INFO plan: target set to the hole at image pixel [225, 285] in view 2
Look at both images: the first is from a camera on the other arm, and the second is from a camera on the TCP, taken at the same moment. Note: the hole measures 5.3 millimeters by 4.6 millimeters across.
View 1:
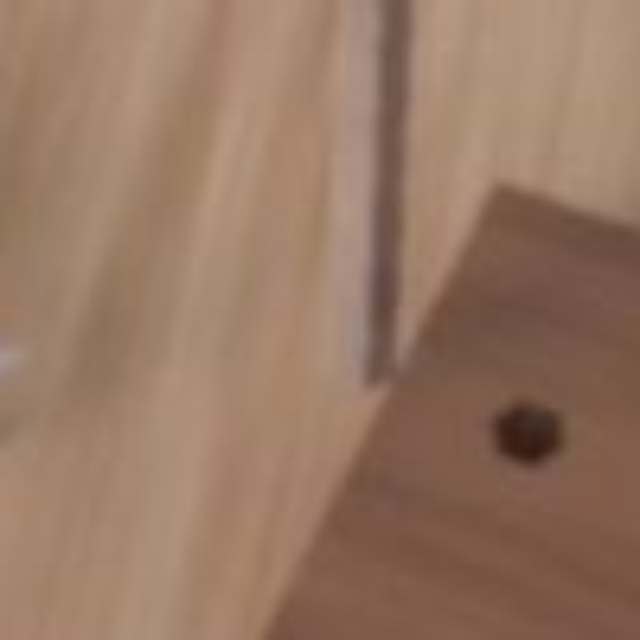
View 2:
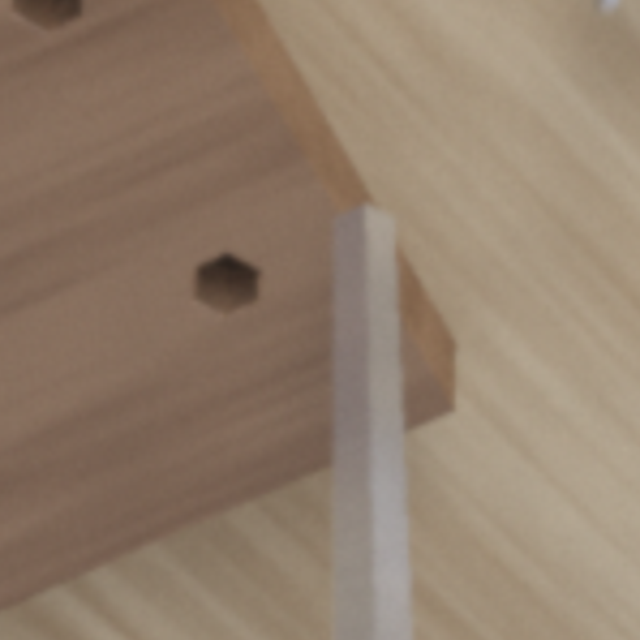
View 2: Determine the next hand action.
Tilt the gripped workpiece's rear end 5° to the left and 8° nearer to the camera, pivoting on its leading end. Move the gripped workpiece 9.1 mm to the left and 7.4 mm further from the camera. Then slide it straight in.
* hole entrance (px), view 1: (529, 432)
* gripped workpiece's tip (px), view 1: (361, 367)
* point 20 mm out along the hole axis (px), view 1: (526, 267)
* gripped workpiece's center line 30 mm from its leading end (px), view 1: (373, 52)
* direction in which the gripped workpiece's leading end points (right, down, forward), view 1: [-0.04, 0.73, 0.68]
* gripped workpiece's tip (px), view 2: (363, 227)
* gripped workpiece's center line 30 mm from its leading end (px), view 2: (370, 561)
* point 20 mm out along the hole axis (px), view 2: (189, 463)
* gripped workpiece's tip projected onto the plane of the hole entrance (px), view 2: (364, 210)
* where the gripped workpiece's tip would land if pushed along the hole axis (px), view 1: (362, 385)
